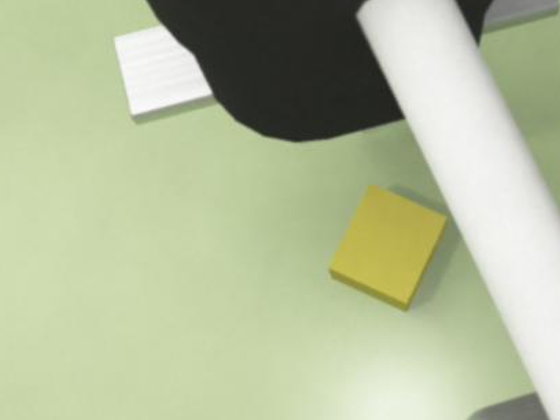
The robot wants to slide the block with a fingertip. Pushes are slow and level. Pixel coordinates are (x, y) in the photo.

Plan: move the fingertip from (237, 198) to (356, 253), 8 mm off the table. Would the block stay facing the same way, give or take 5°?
No
